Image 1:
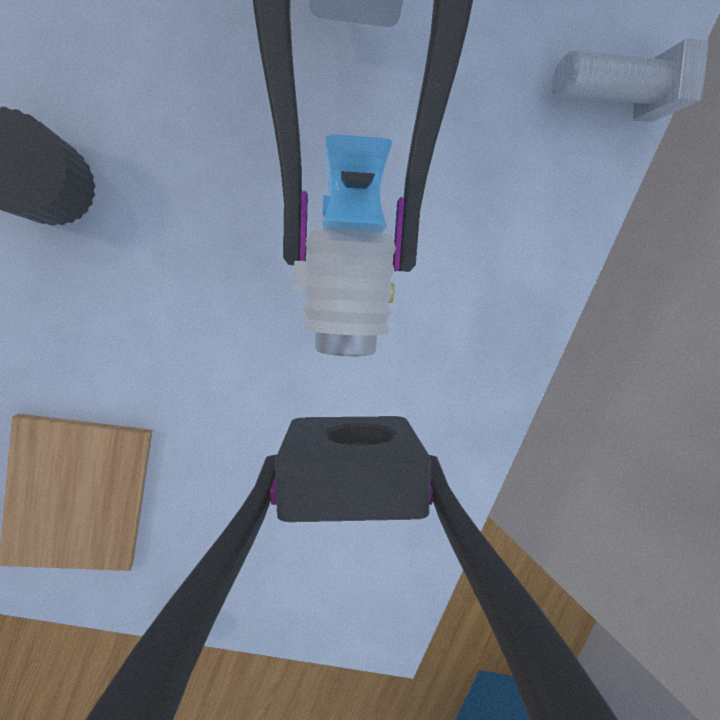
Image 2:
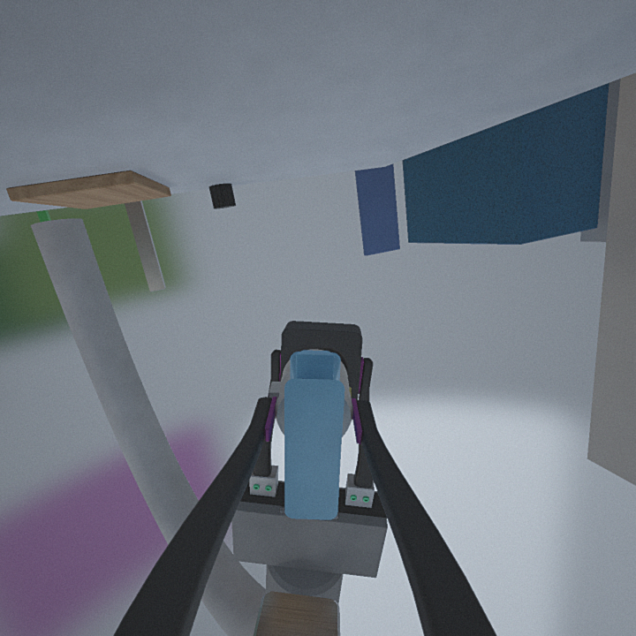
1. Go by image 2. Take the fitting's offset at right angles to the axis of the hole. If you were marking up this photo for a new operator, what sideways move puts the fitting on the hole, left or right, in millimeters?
Right, 5.0 mm

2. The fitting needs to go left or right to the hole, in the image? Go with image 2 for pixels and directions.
Right

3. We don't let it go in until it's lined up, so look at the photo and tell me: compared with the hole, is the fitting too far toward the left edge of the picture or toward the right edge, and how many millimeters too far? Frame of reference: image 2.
Toward the left edge, 5.0 mm

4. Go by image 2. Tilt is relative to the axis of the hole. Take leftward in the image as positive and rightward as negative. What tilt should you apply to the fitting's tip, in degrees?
-3°

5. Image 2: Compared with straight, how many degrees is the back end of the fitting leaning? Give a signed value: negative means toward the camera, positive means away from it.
+2°

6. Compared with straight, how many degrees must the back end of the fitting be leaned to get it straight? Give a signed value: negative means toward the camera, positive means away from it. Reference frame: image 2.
-2°

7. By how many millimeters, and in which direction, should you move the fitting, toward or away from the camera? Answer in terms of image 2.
7.5 mm away from the camera

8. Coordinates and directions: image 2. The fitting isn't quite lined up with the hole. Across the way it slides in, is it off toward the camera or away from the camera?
toward
